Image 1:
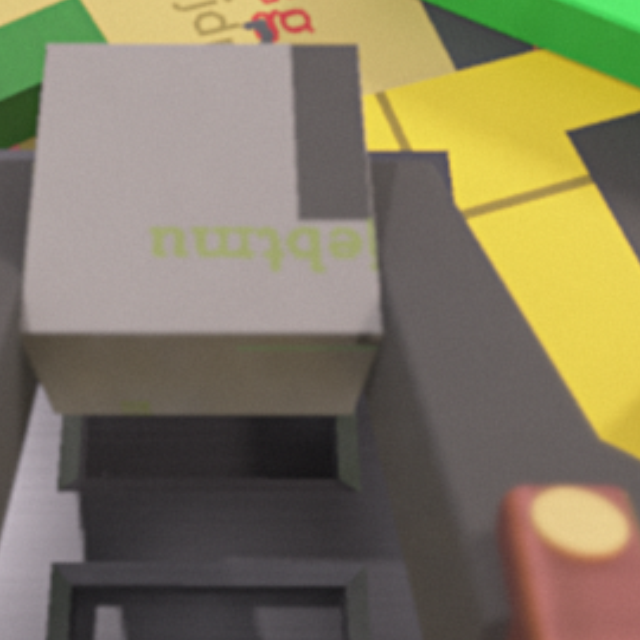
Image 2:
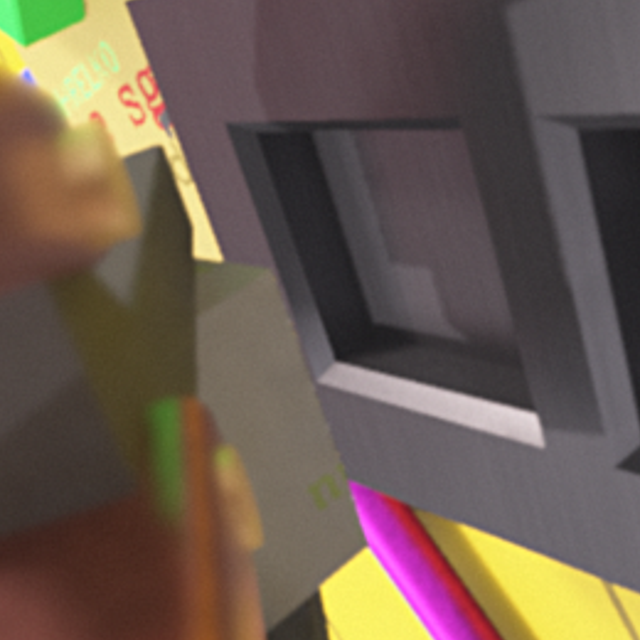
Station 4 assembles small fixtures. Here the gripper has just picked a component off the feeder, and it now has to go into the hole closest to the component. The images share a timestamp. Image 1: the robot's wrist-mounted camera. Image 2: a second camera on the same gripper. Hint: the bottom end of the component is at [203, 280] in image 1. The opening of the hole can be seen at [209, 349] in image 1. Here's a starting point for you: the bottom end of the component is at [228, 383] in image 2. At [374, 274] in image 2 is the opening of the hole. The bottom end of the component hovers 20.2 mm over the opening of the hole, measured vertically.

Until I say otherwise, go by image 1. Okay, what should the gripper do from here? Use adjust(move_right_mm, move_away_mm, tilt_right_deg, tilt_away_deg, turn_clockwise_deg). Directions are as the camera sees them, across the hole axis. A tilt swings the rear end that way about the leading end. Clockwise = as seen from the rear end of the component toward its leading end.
adjust(0.5, 0.4, 0, 0, 0)
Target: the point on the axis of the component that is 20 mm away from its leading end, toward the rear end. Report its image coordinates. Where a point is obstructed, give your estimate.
[201, 178]
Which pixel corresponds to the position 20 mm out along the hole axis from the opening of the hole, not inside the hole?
[208, 277]
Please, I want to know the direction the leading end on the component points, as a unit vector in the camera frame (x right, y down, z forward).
[0.01, 0.48, 0.88]
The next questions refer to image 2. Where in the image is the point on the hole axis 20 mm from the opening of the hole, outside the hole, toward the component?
[225, 377]
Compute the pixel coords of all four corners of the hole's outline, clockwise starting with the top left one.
[241, 139], [446, 139], [523, 426], [323, 370]
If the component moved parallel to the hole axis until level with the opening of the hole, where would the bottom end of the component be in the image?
[378, 279]
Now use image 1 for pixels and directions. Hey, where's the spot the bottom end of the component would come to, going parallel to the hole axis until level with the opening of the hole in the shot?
[204, 352]
